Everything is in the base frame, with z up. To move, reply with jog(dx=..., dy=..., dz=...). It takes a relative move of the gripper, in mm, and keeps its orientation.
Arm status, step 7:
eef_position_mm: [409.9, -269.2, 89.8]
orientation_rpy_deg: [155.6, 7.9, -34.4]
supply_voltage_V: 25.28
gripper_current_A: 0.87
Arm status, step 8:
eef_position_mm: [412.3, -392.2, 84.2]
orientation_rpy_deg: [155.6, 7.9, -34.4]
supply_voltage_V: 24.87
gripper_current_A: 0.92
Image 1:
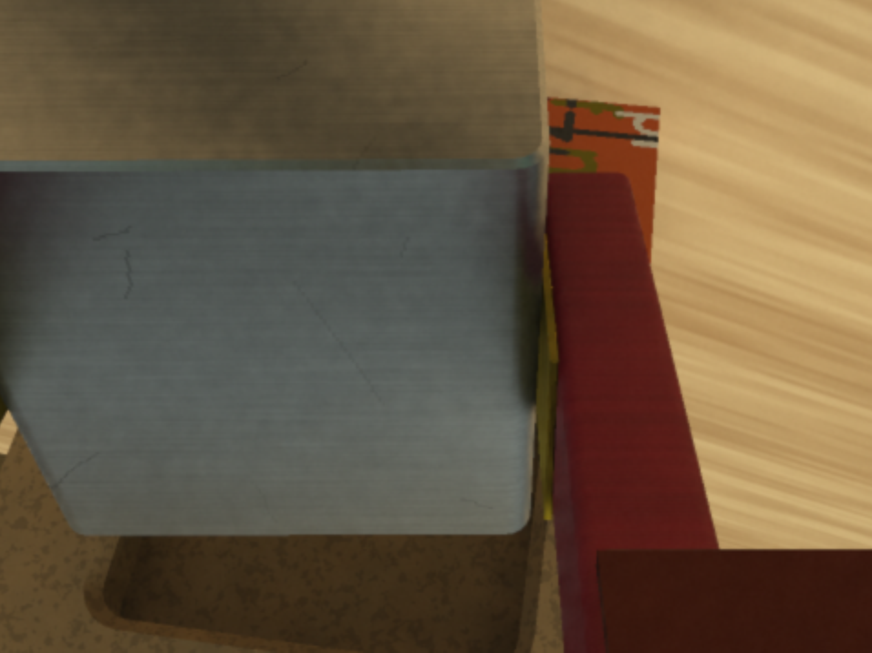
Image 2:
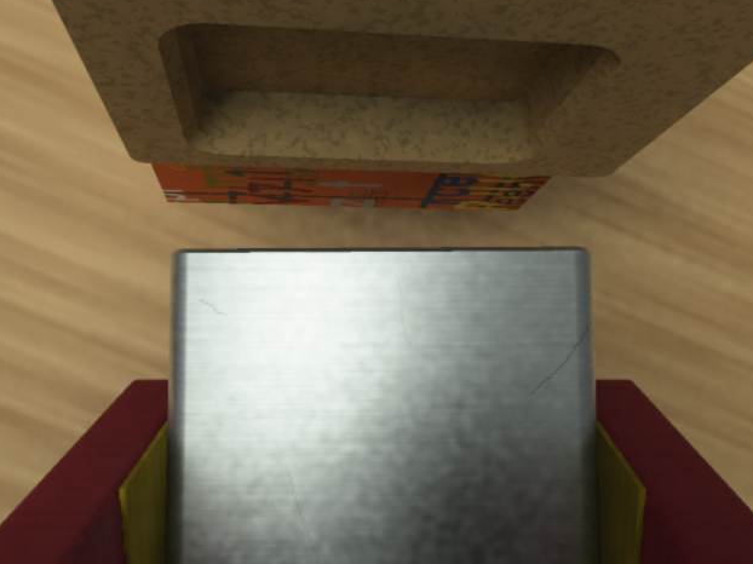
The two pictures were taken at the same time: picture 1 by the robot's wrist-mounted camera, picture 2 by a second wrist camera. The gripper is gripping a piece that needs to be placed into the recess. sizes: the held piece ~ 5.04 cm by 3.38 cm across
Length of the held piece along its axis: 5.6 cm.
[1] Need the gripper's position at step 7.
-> [409.9, -269.2, 89.8]
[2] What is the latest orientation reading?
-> [155.6, 7.9, -34.4]
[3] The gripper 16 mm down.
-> jog(dx=0.0, dy=0.0, dz=-16.0)
